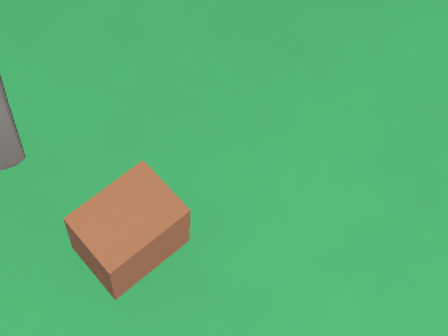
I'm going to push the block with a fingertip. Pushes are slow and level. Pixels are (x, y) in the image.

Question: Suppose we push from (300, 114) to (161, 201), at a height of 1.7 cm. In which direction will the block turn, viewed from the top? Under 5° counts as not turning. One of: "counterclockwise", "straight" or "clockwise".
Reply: straight

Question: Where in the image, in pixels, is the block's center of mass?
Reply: (129, 229)
